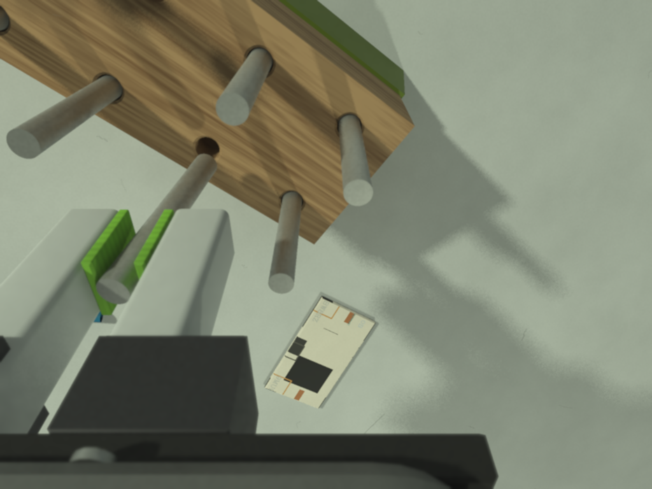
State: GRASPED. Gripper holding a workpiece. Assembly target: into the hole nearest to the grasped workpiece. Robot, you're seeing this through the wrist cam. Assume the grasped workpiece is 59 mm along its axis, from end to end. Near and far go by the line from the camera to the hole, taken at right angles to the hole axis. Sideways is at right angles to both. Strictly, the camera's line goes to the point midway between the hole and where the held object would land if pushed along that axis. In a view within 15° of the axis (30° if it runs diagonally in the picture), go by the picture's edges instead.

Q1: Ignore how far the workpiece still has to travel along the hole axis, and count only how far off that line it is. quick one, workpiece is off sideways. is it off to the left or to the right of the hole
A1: to the right
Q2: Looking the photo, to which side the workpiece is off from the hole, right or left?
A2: Right
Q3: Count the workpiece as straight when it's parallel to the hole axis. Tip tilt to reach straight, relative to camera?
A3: 5° away from the camera.
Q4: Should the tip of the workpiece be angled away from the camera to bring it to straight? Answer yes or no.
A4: yes
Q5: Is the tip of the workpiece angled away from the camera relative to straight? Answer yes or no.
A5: no
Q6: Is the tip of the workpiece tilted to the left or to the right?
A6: The tip is tilted to the right.
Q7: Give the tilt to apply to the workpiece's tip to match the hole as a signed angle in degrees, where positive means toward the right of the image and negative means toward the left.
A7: -4°
